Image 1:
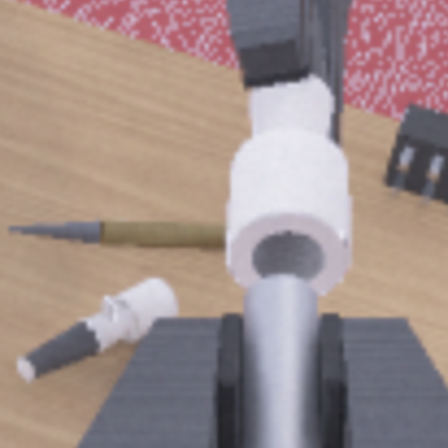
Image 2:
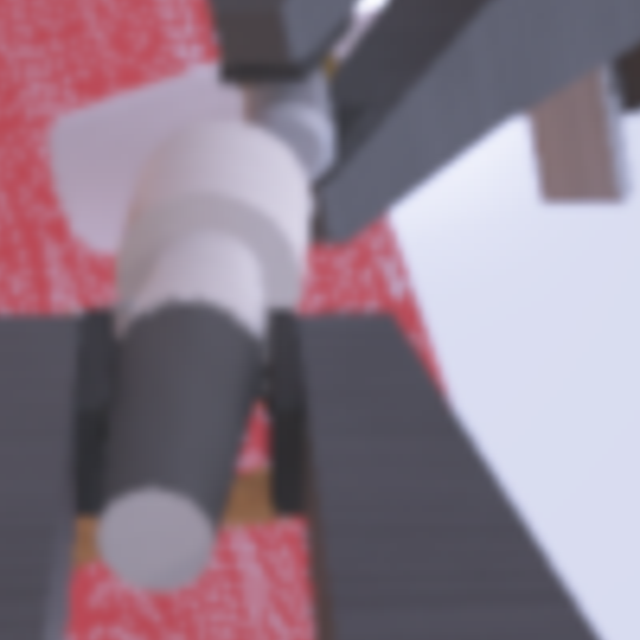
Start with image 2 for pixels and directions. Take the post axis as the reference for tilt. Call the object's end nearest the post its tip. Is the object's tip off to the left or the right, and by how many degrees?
The right, 5°
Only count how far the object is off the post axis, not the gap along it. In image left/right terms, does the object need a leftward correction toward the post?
No
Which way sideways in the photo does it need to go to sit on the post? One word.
right
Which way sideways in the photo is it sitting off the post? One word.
left
